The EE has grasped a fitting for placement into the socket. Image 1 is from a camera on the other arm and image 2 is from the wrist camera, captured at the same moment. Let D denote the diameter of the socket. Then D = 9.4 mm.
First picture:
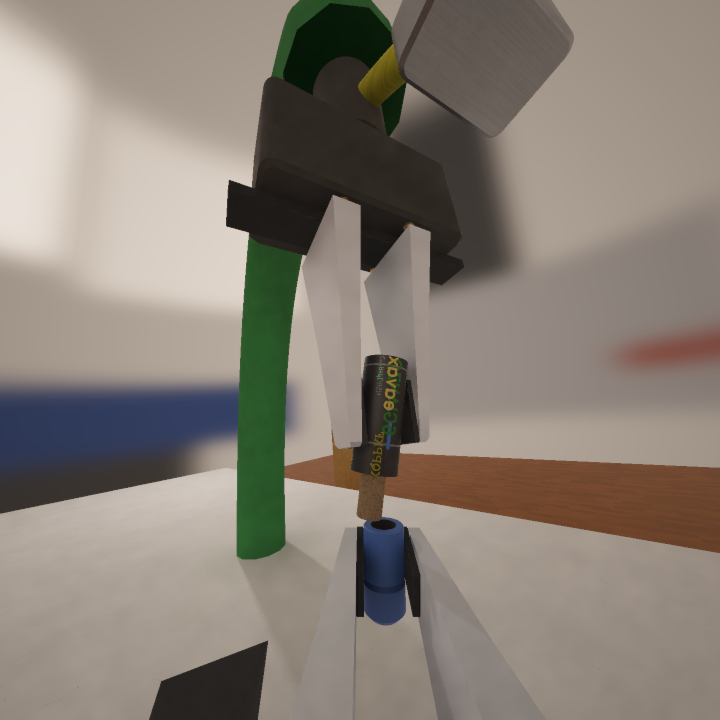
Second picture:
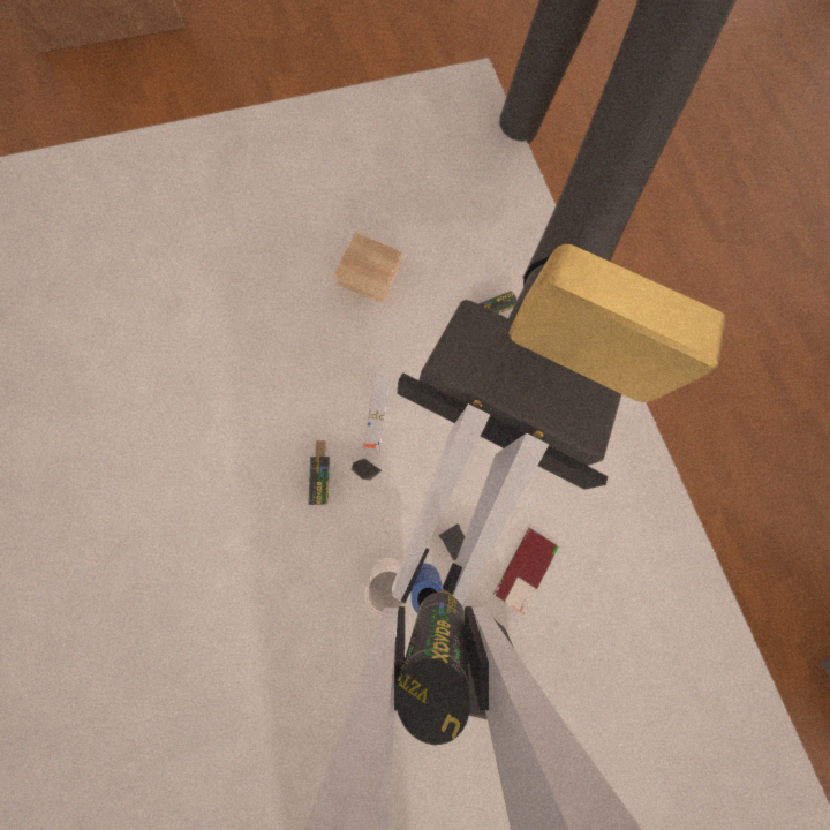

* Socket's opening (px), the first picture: [383, 524]
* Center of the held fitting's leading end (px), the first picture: [368, 517]
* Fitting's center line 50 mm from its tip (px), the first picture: [384, 380]
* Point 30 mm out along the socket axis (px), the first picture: [382, 439]
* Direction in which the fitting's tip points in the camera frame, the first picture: [-0.13, 0.96, -0.25]
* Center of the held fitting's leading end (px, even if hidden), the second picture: [443, 601]
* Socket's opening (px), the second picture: [428, 599]
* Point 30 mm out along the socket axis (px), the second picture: [433, 634]
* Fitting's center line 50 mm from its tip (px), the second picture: [434, 678]
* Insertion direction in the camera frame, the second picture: [-0.01, 0.18, 0.98]
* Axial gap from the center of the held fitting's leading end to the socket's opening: 4 mm
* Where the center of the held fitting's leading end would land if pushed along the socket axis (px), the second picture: [442, 598]
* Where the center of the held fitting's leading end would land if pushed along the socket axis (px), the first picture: [368, 527]
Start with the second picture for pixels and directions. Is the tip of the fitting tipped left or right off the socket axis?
Right
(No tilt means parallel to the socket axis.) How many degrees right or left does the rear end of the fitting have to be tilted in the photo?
8° right.
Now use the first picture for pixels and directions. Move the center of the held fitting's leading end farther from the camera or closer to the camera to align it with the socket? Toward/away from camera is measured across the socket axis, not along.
Farther
